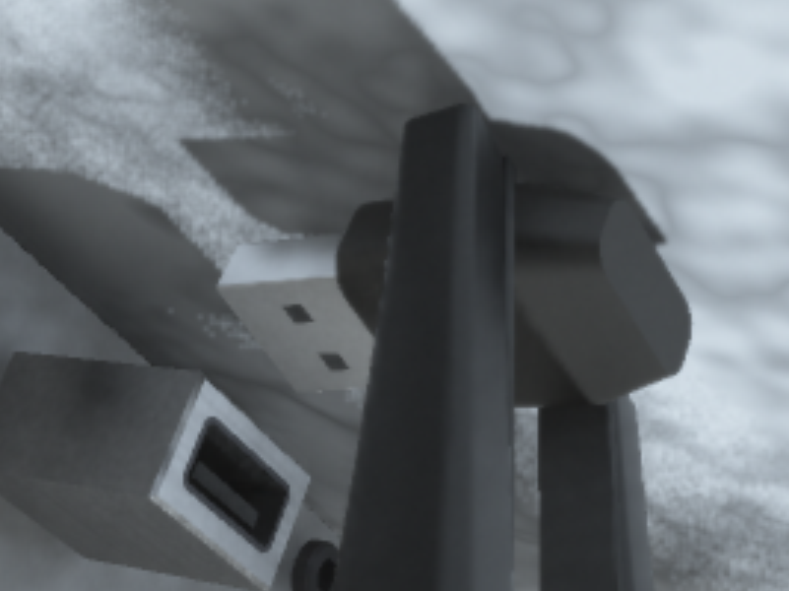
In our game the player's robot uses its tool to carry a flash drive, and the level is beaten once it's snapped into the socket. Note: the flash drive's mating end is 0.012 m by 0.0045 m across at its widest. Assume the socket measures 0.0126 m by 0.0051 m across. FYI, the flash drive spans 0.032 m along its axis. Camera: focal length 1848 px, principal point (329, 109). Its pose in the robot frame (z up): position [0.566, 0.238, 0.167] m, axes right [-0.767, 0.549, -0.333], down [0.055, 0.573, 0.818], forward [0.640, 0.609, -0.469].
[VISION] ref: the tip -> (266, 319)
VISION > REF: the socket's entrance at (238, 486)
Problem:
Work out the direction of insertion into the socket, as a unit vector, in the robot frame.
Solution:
[0.99, -0.10, 0.00]

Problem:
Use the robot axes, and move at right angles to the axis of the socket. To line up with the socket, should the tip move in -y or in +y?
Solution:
+y

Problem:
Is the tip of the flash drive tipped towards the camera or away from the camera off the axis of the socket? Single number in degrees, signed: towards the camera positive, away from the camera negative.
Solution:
-3.1

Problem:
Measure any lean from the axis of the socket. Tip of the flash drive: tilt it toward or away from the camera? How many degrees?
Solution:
Toward, 3.1°

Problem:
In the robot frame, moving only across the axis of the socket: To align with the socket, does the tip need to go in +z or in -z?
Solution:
+z

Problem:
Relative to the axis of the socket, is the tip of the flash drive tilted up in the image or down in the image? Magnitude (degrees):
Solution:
Down, 7.3 deg

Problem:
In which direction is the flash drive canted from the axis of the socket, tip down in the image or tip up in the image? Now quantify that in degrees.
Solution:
Down, 7.3 deg

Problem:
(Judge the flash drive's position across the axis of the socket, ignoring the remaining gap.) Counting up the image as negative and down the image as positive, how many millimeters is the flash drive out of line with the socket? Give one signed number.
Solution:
-13 mm

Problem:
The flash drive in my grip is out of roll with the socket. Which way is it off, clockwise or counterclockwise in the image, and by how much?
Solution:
Clockwise, by 10.9°.

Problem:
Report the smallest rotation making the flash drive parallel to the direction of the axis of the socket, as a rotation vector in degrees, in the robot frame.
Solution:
[1, 5, -6]

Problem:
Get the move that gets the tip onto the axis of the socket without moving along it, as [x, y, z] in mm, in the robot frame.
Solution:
[1.4, 13.2, 8.2]

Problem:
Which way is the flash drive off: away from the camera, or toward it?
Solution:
toward

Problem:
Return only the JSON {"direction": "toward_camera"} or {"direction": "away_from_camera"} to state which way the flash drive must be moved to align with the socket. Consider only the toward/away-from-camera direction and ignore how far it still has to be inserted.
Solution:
{"direction": "away_from_camera"}
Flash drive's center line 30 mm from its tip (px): (624, 290)
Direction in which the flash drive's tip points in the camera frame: [-0.80, 0.13, 0.59]
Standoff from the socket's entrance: 7 mm
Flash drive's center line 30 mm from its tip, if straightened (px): (634, 351)
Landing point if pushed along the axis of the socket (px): (190, 312)
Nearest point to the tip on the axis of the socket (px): (313, 497)
